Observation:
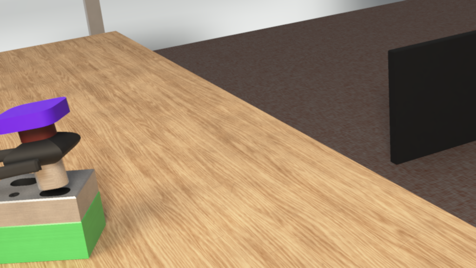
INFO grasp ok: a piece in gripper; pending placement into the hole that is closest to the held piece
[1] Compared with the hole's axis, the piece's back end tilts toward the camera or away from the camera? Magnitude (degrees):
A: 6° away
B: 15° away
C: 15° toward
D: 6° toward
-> A
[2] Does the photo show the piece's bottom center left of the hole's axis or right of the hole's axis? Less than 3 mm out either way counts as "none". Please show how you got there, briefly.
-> Bottom at (54, 186), hole at (55, 191)
Gap along the axis ≈ 7.2 mm
Pushed straight in, it lands at (55, 192)
Its miss has a component of 0.5 px right
Scale that way ≈ 1.09 px/mm
Offset = 0.5 / 1.09 = 0.5 mm
Final answer: none
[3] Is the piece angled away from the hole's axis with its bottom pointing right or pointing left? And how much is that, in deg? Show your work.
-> Bottom at (54, 186)
50 mm back along its center line: (38, 136)
If it were straight, that would be at (43, 136)
The difference has a component of 4.4 px left
At about 1.12 px/mm, that's 4.4 / 1.12 = 3.9 mm
Its back end leans asin(3.9 / 50) = 4° that way, so its bottom points right
Final answer: right, 4°
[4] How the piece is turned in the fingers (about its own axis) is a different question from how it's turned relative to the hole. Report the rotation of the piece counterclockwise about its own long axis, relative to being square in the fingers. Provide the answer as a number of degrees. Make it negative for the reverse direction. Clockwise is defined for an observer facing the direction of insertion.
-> -3
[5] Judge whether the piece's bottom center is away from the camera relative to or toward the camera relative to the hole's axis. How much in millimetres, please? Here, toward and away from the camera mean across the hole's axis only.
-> Unclear from this view: somewhere between 9.0 mm toward and 2.0 mm away. I'd look again from closer, or from another side.
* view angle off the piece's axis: 74°
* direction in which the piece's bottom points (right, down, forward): [0.21, 0.94, 0.27]
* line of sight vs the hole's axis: 67°
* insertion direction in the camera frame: [0.10, 0.93, 0.35]
